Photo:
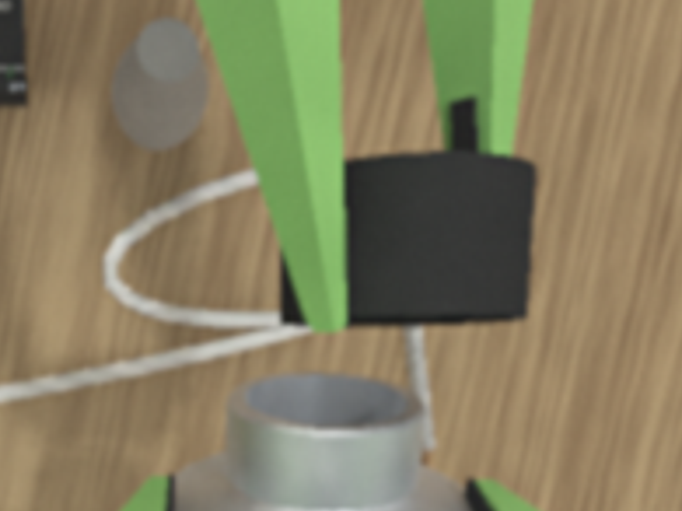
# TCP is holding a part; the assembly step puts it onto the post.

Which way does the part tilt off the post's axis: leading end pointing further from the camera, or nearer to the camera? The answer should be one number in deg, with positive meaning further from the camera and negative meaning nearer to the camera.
-15
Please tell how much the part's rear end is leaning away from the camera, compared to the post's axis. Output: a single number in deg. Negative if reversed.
15
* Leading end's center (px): (399, 322)
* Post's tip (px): (325, 398)
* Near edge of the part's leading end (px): (402, 315)
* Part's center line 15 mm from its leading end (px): (402, 239)
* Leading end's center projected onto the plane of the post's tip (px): (390, 401)
